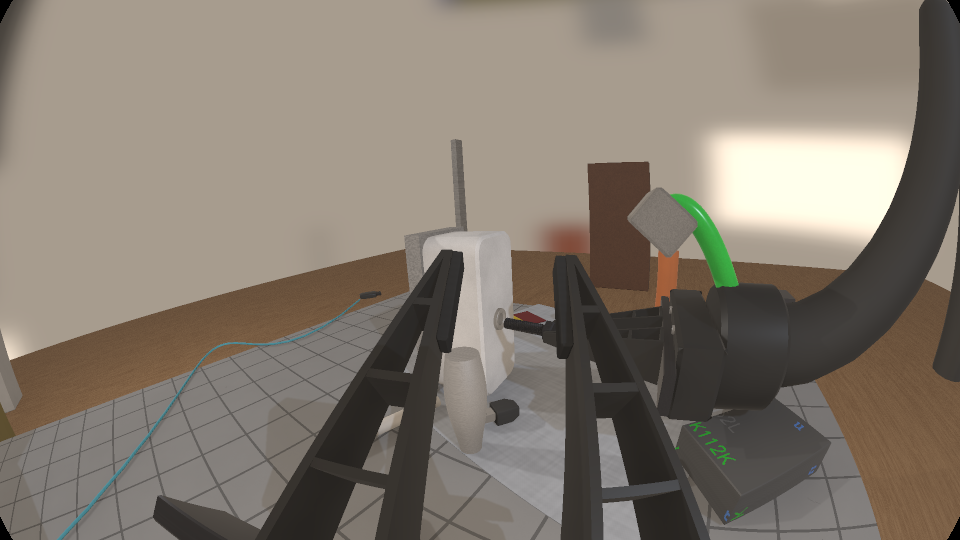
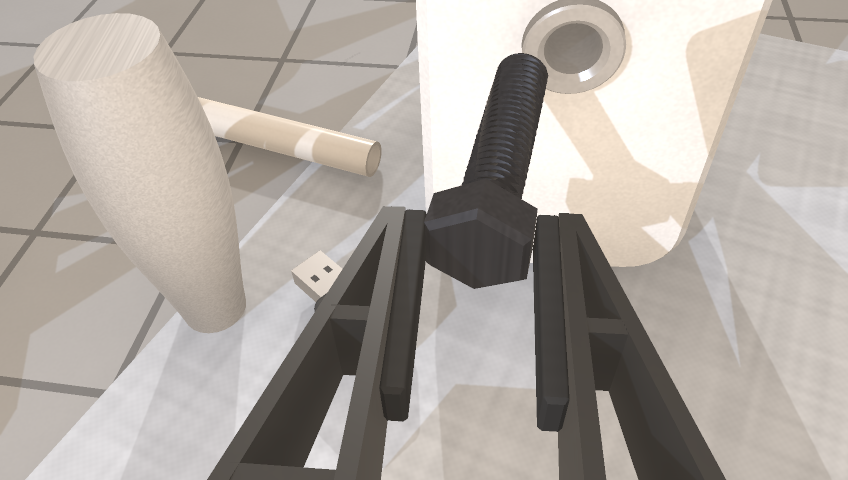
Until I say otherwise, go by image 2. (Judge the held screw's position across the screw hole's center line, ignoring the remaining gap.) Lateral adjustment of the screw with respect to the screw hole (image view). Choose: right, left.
Right
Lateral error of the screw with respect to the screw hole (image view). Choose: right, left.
Left
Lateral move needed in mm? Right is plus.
8.0 mm
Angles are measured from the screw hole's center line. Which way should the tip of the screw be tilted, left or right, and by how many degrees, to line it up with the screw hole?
Left, 9 degrees
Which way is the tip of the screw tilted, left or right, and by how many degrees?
Right, 9 degrees
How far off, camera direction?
2.2 mm too close to the camera.
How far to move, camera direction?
2.2 mm away from the camera.
